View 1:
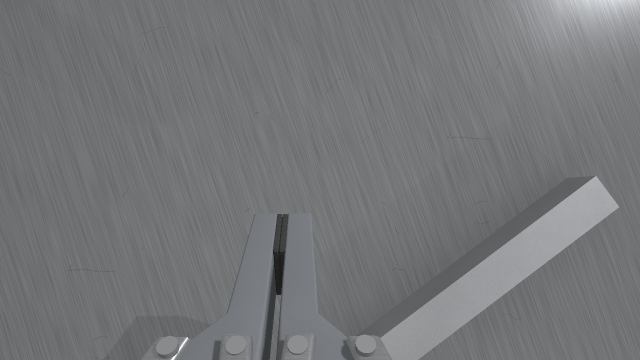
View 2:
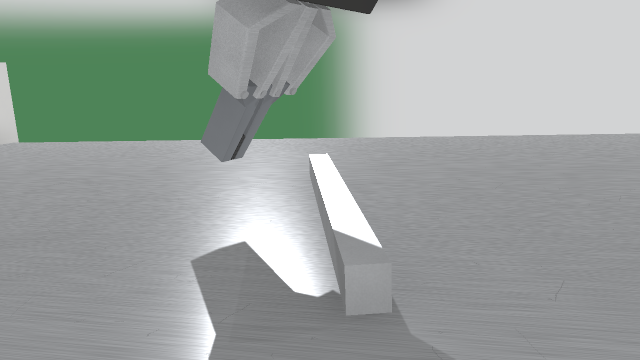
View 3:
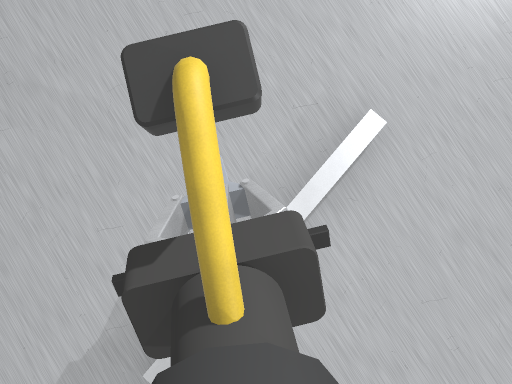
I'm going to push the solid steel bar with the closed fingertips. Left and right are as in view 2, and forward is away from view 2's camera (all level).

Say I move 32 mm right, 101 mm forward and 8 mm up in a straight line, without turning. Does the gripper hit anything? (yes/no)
no
